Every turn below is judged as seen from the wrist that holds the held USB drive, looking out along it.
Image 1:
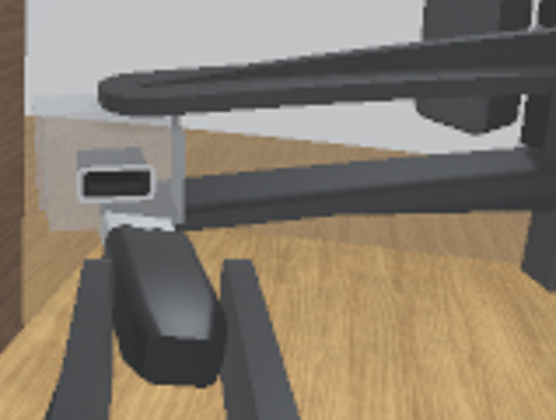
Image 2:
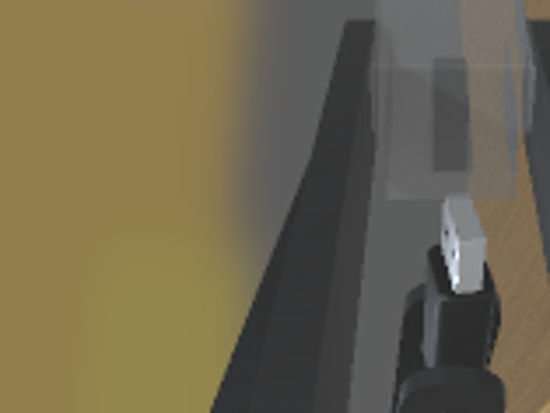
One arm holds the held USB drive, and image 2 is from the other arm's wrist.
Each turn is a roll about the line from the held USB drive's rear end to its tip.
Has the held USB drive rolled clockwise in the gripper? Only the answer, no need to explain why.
Yes
